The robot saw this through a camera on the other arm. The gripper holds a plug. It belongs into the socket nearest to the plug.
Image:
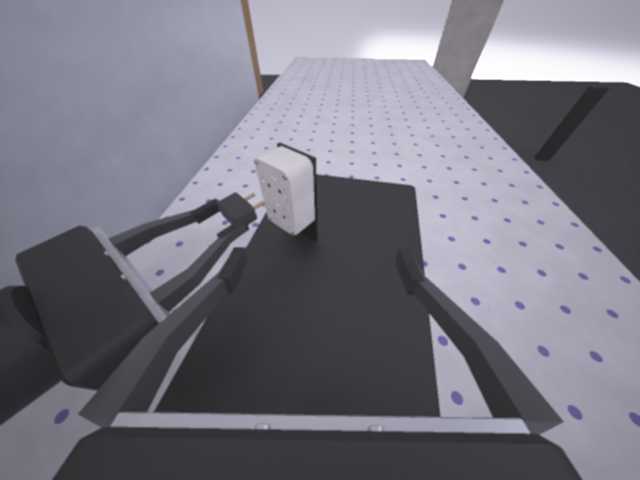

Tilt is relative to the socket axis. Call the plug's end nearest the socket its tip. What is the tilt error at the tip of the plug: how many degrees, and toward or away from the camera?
6.2° toward the camera
